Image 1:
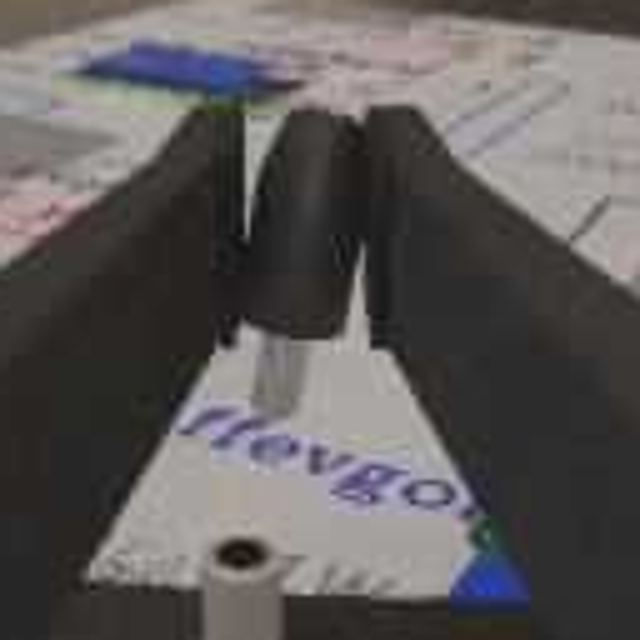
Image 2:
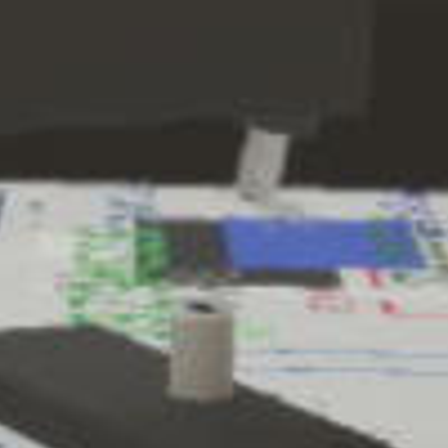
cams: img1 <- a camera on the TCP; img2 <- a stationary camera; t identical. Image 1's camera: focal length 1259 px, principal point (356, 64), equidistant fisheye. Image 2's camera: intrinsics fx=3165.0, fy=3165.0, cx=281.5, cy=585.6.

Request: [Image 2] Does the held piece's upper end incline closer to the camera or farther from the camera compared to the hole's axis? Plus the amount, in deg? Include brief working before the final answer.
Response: If it were straight, the held piece would be seen about 82° from end-on
It's seen about 78° from end-on
Its upper end leans 82 - 78 = 4° closer to the camera, so its lower end points farther from the camera
=> closer, 4°

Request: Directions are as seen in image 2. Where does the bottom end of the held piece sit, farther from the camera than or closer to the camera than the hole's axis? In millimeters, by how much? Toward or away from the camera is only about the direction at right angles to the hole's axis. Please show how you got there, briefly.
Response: Image 2: lower end at (253, 201), hole at (203, 309)
Image 1: lower end at (273, 414), hole at (241, 554)
Let g be the gap along the axis, d the offset away from image 2's camera, and s the offset to the right in image 2
s ≈ 6.5 mm
In image 2 it looks 15.1 mm out along the axis: 0.98 g + 0.18 d = 15.1
In image 1 it looks 3.9 mm across the axis (right is positive): -0.82 d + 0.57 s = 3.9
Solving: g = 15.5 mm, d = -0.2 mm
=> closer, 0.2 mm

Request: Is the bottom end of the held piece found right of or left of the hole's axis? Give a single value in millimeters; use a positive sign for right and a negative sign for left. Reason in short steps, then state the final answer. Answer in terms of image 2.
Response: Lower end at (253, 201), hole at (203, 309)
Gap along the axis ≈ 15.4 mm
Pushed straight in, it lands at (249, 310)
Its miss has a component of 46.4 px right
Scale that way ≈ 7.17 px/mm
Offset = 46.4 / 7.17 = 6.5 mm
=> +6.5
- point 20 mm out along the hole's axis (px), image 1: (238, 400)
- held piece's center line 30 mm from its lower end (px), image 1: (319, 150)
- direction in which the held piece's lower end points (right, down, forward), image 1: [-0.17, 0.98, 0.09]
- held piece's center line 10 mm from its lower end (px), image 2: (269, 131)
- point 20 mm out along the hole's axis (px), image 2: (207, 166)
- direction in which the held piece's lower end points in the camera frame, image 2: [-0.22, 0.92, 0.31]
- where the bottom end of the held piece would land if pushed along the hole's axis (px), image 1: (274, 528)
